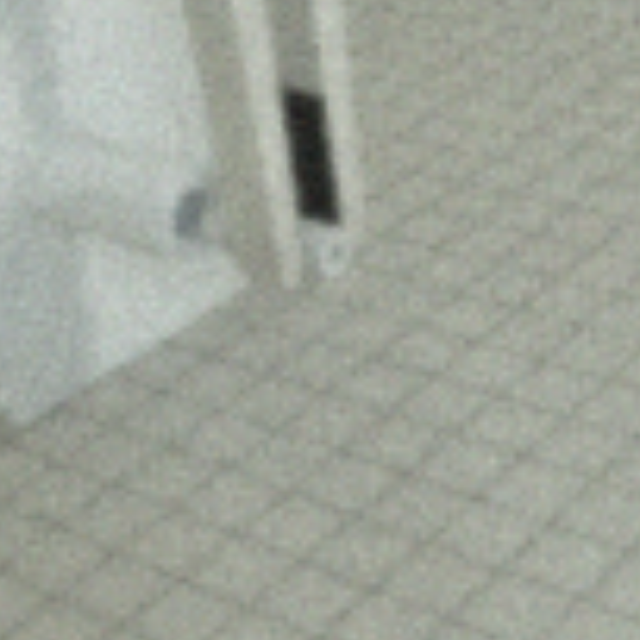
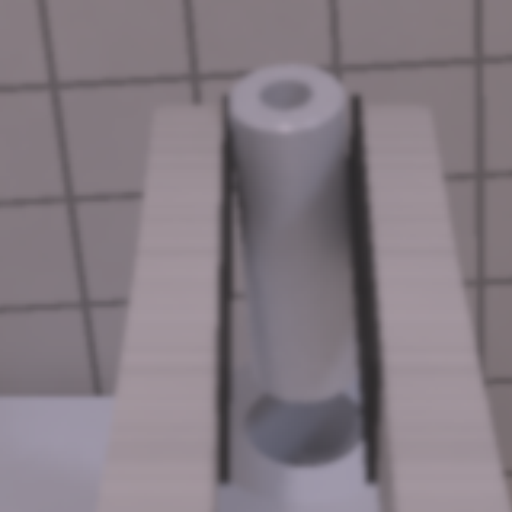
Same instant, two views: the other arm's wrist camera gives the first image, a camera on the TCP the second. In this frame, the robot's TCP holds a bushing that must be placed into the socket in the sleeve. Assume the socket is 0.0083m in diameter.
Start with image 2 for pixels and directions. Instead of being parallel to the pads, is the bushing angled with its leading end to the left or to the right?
Right
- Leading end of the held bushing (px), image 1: x=216, y=223
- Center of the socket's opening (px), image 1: x=191, y=215
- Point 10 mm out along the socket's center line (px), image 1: x=240, y=229
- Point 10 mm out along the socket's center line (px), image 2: x=305, y=311
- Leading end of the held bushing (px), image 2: x=305, y=365
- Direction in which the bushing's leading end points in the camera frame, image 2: [0.07, 0.85, 0.52]
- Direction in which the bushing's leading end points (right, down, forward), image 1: [-0.71, -0.09, 0.70]
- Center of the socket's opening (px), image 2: x=305, y=423
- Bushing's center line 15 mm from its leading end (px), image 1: x=296, y=244
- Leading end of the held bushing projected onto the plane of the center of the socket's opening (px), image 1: x=191, y=216
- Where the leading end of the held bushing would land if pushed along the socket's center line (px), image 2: x=305, y=421
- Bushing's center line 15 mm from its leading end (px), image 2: x=292, y=186
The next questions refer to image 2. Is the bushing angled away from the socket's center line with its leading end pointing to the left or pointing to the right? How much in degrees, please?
Right, 3 degrees
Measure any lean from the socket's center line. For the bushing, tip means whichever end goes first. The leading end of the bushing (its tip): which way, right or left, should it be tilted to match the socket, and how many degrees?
Left, 3°
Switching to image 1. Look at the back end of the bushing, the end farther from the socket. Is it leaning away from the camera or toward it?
Away
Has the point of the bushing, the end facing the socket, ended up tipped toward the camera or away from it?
Toward the camera
